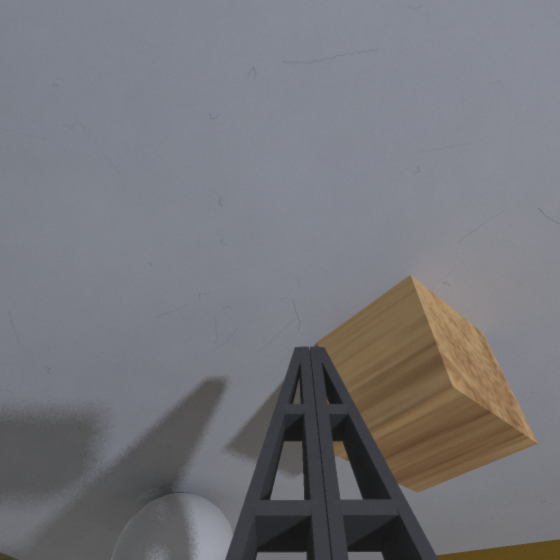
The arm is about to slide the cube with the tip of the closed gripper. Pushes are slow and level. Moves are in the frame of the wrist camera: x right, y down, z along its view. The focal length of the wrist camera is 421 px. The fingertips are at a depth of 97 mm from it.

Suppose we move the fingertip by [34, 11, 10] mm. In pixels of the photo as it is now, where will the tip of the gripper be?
[439, 390]

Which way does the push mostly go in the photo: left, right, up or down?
right

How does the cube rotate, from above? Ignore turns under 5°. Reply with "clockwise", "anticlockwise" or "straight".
clockwise

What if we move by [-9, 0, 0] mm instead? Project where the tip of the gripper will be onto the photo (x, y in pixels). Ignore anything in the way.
[271, 353]

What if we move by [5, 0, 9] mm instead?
[327, 347]

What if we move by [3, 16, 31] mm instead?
[311, 389]

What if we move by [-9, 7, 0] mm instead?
[268, 381]
